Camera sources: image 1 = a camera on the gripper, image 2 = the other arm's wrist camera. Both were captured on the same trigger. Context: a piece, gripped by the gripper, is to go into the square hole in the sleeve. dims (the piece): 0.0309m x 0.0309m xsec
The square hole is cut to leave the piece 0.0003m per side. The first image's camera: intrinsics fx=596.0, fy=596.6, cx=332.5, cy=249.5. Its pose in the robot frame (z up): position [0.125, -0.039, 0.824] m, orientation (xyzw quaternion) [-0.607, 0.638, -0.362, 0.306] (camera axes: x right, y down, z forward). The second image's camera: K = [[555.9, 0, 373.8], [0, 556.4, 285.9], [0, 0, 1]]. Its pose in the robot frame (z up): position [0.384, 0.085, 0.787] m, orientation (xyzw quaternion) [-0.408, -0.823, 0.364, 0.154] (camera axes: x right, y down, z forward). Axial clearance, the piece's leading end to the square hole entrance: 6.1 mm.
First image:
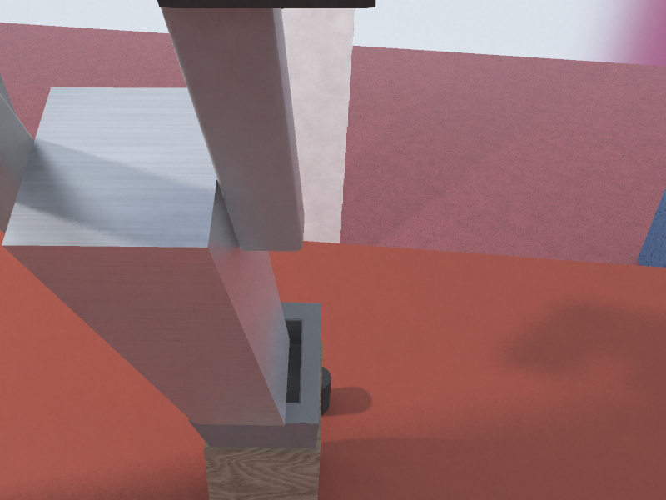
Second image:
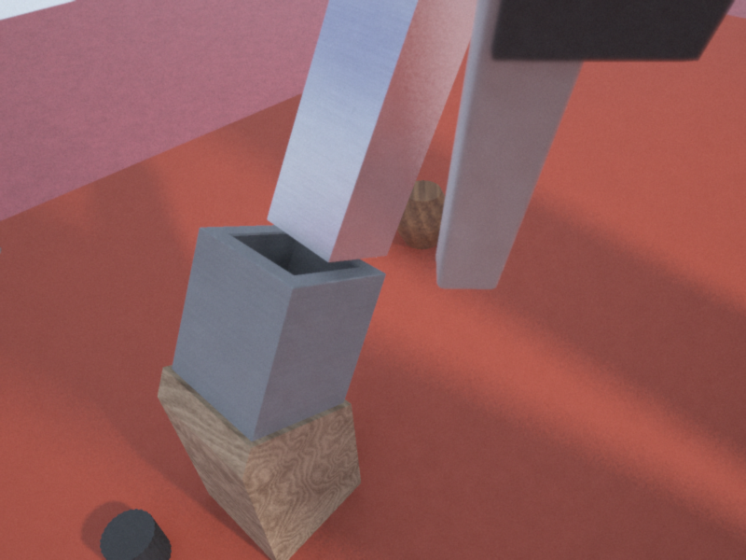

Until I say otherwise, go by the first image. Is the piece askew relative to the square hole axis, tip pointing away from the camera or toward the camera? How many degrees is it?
2 degrees toward

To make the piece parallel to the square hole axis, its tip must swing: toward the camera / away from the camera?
away

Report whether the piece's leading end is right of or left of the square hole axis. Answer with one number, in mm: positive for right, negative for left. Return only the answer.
-7.0

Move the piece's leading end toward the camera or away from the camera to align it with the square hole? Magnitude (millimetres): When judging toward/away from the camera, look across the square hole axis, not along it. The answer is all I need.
8.0 mm away

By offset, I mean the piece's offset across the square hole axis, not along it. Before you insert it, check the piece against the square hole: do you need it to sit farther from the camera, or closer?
Farther

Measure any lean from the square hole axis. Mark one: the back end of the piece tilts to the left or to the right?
left

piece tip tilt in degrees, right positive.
3
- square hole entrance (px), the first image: (258,358)
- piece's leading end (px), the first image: (243,380)
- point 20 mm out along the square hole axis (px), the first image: (254,341)
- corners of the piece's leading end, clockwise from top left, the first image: (205,338), (289,339), (284,425), (195,424)
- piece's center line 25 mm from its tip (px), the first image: (232,359)
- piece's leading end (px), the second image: (328,238)
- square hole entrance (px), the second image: (296,250)
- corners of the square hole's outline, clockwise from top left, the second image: (230,234), (297,231), (358,266), (294,274)
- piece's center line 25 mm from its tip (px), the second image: (350,170)
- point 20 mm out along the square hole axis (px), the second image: (310,195)
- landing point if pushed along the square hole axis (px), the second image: (323,253)
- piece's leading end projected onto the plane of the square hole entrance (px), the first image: (245,384)
